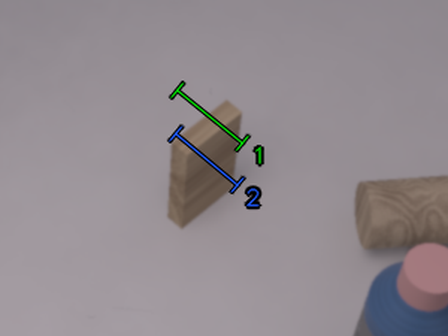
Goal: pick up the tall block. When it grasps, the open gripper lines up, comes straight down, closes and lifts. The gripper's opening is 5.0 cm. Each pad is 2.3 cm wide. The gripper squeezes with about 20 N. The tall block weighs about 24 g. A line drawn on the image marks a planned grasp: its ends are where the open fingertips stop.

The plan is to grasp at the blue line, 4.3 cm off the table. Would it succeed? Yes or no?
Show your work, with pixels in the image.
Open fingertips: (175, 133) and (237, 184)
Way in: clear.
The fingers overlap it by 3.2 cm from their tips.
Width at the pads: 1.1 cm
Once gripped, the pads press on it head-on.
Weight: about 24 g
Center of mass: (203, 166), 0.2 cm horizontally from the middle of where it's gripped
The pads can hold that.
Answer: Yes
